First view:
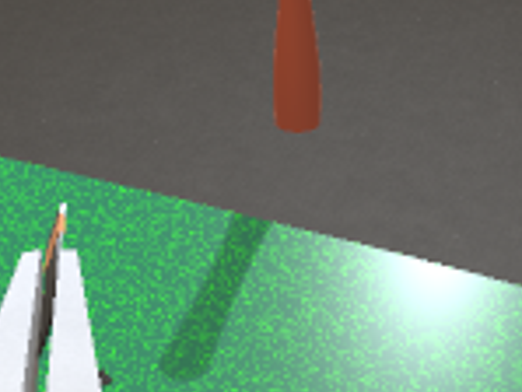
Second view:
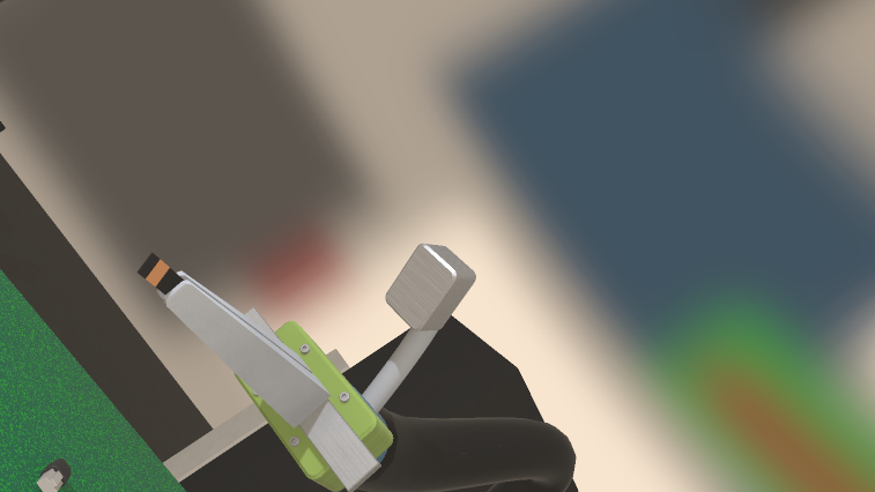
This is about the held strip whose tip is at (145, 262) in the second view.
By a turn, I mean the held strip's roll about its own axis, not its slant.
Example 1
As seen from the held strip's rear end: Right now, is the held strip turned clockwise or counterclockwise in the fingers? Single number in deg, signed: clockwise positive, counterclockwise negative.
+18
